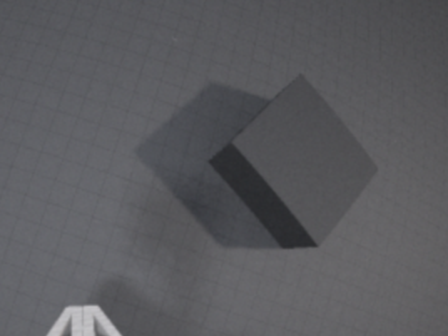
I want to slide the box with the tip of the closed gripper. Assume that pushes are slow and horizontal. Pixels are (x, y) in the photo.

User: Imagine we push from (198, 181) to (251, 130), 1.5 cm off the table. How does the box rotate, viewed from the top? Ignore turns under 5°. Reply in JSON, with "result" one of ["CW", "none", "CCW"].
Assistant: {"result": "CW"}
